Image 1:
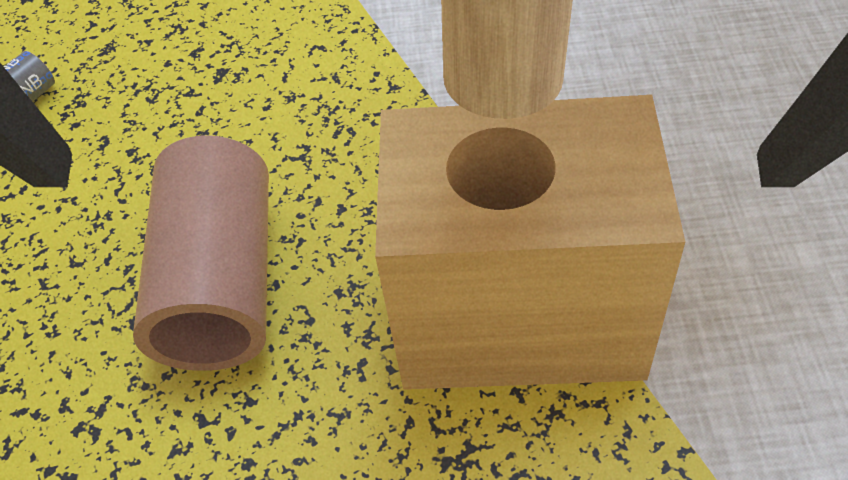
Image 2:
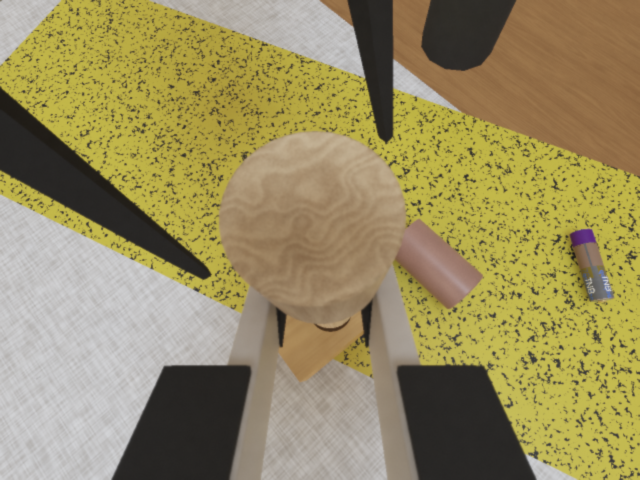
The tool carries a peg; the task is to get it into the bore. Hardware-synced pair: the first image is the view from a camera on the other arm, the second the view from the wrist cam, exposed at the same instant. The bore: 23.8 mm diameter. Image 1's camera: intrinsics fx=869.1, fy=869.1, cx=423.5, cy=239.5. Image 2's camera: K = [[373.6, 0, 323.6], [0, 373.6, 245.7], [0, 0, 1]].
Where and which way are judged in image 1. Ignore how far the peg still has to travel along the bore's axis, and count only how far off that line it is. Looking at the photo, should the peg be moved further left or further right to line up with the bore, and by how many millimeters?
Further left, 1 mm

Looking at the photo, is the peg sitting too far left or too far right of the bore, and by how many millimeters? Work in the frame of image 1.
Too far right, 1 mm

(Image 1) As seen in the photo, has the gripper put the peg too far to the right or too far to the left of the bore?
It has put it too far to the right.

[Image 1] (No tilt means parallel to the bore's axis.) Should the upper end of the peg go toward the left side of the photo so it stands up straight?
Yes

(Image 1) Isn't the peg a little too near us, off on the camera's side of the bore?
No

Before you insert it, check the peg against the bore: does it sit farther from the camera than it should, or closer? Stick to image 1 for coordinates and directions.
Farther

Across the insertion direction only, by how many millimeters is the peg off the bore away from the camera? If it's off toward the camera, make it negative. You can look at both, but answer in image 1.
+1 mm
